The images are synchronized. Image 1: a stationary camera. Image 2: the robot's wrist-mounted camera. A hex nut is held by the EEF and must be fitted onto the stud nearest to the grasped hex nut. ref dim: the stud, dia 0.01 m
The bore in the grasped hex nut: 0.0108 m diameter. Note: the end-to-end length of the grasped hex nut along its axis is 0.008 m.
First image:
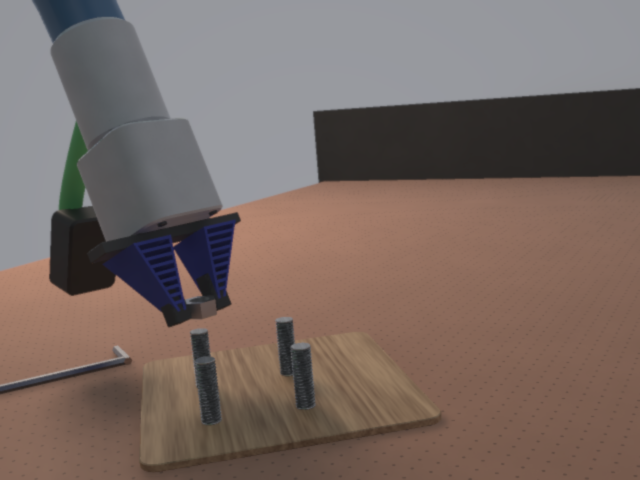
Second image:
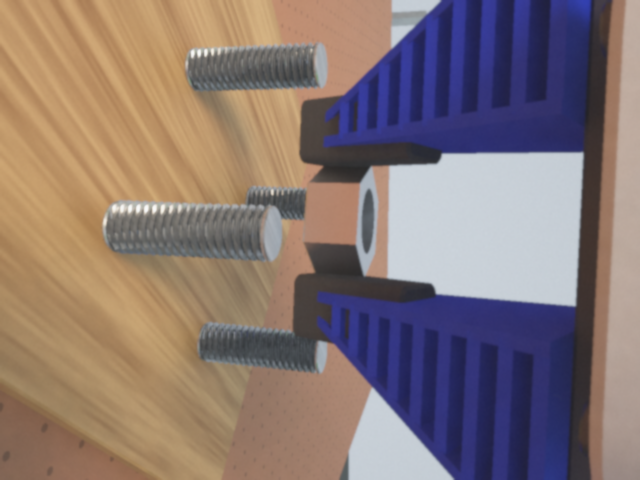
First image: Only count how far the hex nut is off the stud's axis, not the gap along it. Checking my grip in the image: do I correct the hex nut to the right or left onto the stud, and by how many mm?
Left, 2.2 mm
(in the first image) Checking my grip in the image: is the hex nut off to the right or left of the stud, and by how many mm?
Right, 2.2 mm
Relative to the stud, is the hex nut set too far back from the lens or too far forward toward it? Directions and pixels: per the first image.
Too far back from the lens, 1.8 mm.
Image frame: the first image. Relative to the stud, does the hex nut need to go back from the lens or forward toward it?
Forward toward the lens, 1.8 mm.
